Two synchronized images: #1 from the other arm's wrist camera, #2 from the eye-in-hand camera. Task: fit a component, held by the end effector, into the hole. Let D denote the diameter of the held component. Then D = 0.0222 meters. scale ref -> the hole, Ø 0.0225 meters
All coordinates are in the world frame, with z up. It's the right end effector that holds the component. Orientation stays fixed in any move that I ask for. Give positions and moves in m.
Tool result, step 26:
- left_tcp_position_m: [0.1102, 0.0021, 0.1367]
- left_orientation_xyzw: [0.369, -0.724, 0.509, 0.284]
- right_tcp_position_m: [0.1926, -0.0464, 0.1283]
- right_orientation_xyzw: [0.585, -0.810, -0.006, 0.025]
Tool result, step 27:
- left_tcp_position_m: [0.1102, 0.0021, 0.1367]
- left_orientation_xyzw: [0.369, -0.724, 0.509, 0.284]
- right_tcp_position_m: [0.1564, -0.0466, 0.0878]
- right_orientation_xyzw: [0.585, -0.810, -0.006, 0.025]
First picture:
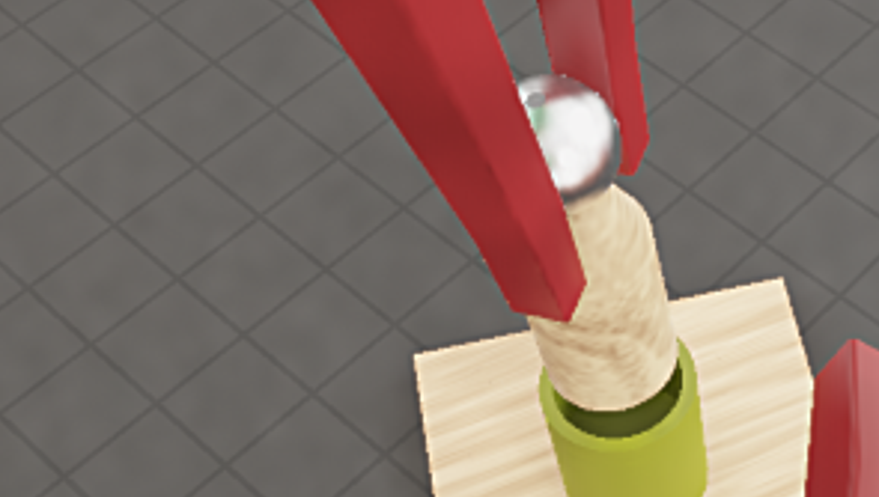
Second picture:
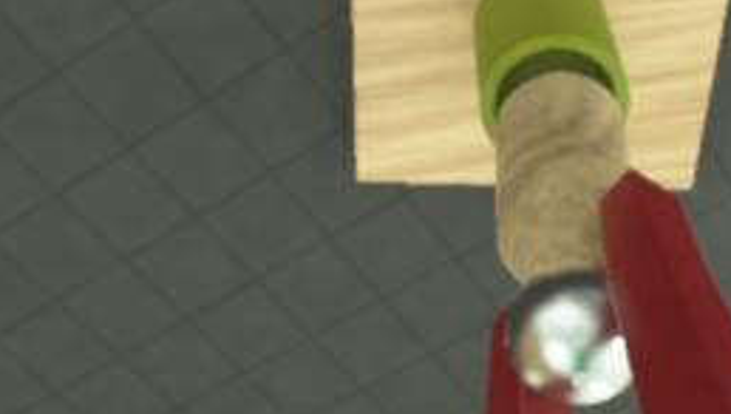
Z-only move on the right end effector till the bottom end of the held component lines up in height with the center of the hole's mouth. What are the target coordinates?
[0.1564, -0.0466, 0.0791]

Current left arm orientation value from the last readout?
[0.369, -0.724, 0.509, 0.284]

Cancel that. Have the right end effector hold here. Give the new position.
[0.1564, -0.0466, 0.0878]
